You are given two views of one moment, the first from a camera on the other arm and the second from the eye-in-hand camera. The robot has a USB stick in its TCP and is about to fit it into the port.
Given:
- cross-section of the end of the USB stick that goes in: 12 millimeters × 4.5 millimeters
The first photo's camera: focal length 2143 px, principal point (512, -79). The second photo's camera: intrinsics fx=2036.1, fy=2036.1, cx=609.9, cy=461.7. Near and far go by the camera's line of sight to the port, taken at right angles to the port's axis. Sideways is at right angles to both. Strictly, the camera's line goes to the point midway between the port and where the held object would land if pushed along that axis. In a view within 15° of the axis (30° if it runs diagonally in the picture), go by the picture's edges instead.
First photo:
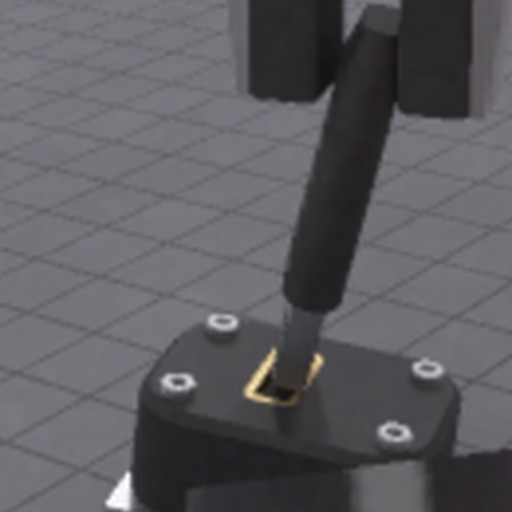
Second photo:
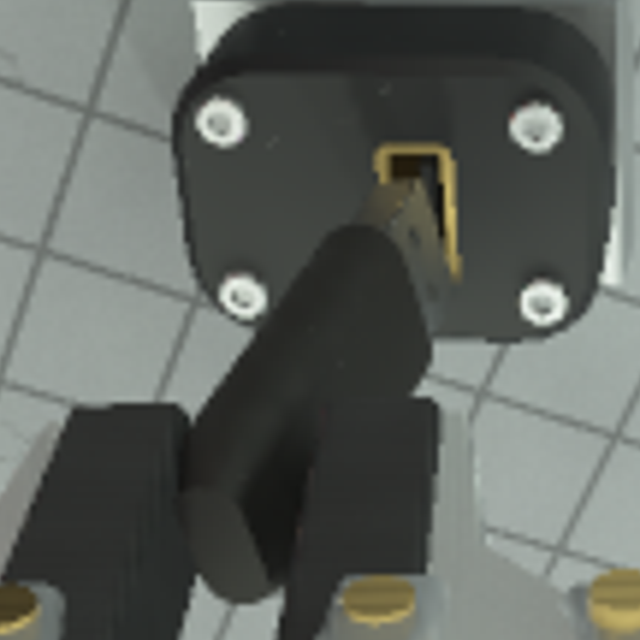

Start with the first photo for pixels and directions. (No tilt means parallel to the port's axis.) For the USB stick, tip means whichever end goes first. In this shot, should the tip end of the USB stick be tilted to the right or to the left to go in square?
It should be tilted to the right.

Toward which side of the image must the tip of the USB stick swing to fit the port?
Right

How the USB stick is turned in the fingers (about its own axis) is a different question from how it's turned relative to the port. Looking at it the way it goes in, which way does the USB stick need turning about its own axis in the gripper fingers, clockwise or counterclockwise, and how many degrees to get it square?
13° clockwise

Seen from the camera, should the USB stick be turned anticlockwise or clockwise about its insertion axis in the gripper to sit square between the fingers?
Clockwise

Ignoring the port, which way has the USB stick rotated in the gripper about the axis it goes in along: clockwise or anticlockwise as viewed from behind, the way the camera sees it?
anticlockwise

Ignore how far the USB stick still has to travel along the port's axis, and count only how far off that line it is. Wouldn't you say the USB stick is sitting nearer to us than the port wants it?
No

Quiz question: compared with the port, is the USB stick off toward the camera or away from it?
Away from it

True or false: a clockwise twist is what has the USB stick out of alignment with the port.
False
